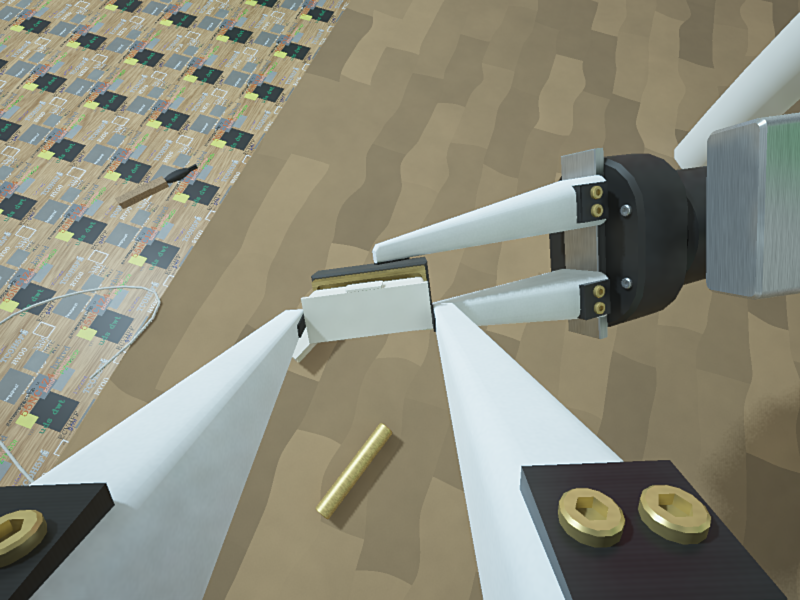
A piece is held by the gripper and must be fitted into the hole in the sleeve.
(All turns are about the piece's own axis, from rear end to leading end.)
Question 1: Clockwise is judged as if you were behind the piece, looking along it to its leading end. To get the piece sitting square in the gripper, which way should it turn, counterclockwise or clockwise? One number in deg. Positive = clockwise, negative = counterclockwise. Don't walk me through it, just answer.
5
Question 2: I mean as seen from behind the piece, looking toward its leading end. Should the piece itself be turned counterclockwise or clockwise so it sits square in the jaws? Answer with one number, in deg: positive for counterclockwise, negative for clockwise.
-5
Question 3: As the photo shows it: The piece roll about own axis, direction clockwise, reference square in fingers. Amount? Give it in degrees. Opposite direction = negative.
-5
